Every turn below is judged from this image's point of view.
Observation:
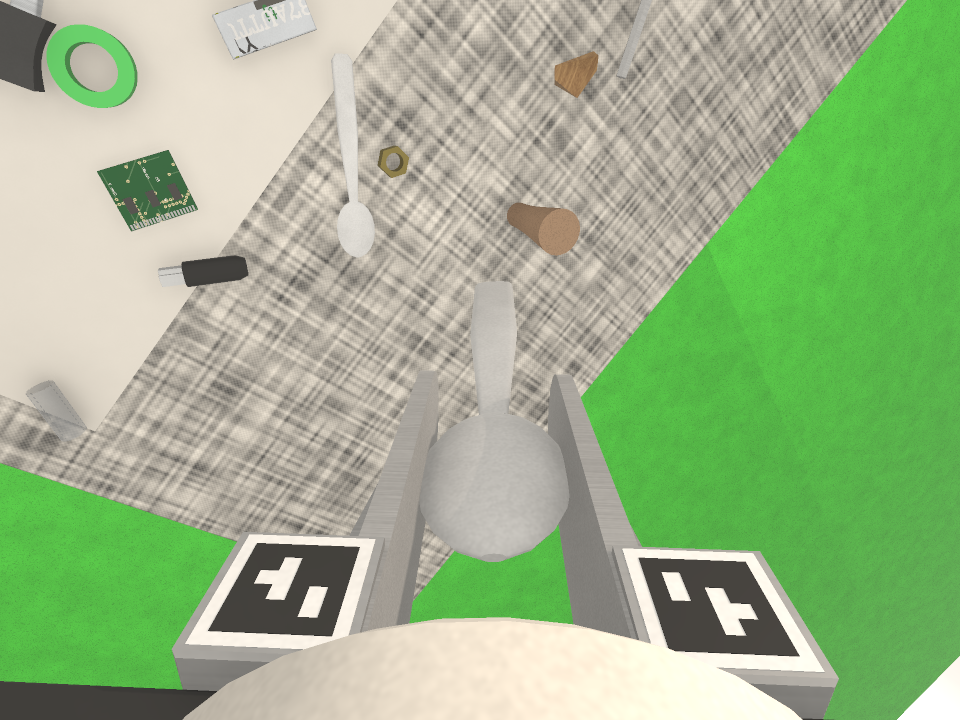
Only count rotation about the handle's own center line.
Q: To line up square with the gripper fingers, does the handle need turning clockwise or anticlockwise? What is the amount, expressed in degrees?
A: Clockwise, 4.6°
